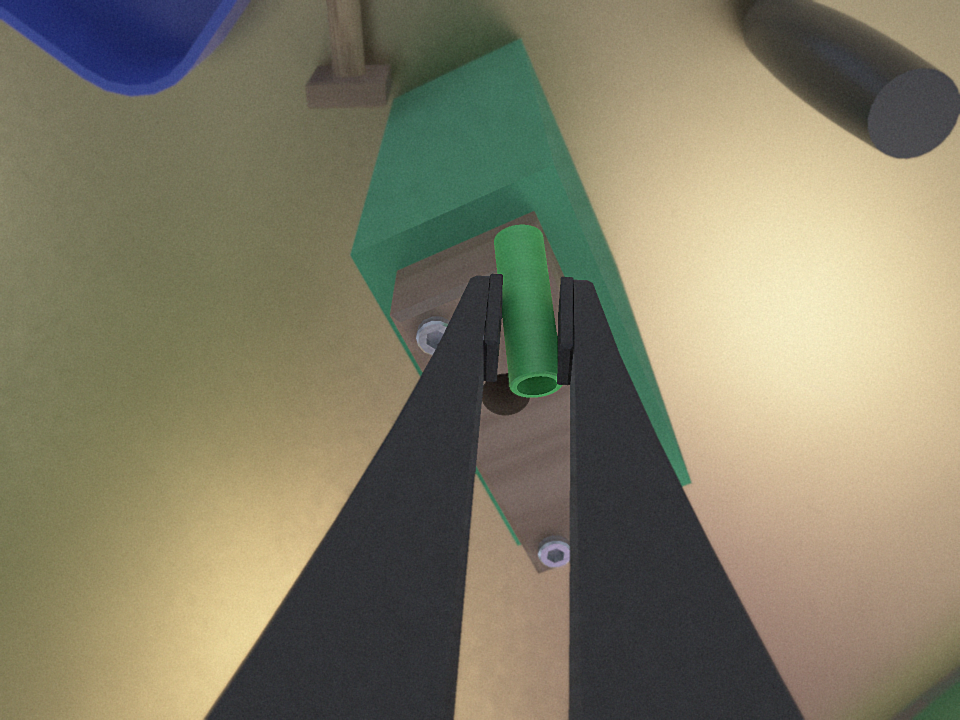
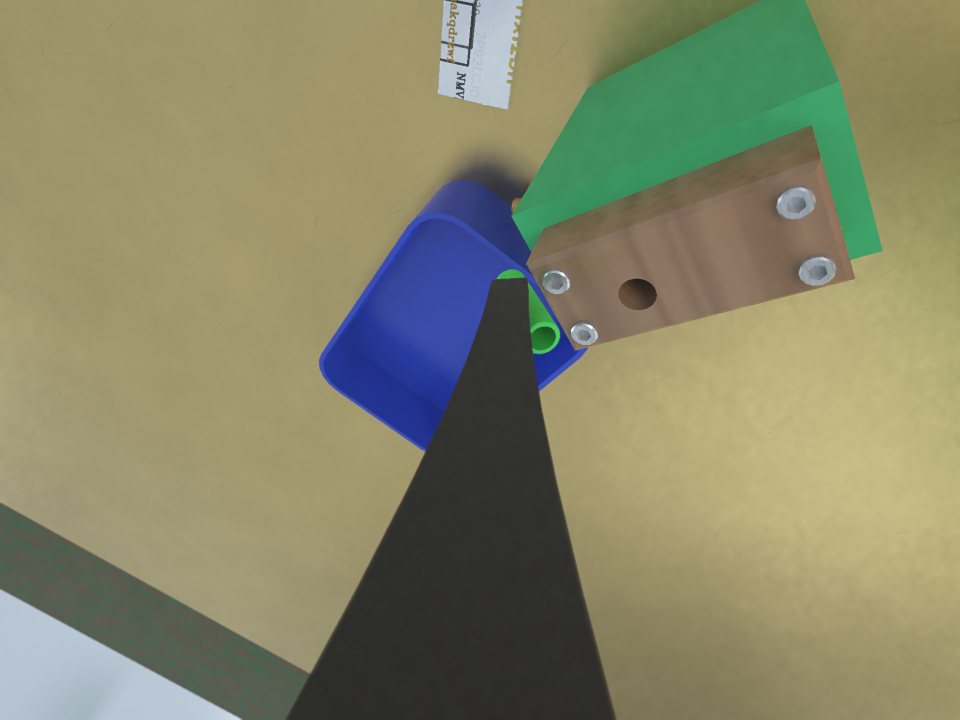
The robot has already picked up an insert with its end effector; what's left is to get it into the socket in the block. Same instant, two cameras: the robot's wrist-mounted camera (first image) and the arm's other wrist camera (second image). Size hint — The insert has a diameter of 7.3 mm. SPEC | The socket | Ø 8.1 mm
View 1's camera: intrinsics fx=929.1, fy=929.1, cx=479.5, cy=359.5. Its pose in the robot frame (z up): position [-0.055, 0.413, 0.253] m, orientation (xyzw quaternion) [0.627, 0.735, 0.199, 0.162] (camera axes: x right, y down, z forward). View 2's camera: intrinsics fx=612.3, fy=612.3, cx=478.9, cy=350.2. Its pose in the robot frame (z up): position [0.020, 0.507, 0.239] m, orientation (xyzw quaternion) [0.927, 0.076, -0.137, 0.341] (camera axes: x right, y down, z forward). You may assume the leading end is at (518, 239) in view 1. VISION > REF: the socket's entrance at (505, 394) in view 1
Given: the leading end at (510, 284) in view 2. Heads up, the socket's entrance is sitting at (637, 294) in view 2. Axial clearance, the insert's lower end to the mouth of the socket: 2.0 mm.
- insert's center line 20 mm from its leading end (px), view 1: (533, 358)
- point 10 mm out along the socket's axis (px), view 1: (508, 428)
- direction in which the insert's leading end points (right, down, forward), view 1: [-0.08, -0.87, 0.49]
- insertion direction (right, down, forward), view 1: [-0.01, -0.49, 0.87]
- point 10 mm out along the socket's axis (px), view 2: (631, 321)
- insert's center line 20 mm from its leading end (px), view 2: (536, 327)
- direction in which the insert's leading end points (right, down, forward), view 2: [-0.22, -0.52, 0.82]
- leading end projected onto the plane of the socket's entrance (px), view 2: (512, 279)
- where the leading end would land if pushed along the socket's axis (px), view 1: (517, 234)

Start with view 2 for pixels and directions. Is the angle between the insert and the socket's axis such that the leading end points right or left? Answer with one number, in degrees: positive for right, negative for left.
-28

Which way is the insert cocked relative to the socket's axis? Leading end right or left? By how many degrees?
left, 28°

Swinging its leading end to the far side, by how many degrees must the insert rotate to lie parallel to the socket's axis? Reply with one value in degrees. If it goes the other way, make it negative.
-15

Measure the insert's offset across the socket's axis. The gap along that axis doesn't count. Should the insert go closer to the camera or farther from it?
Closer

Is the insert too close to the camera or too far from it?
Too far

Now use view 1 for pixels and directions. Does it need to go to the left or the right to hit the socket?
left
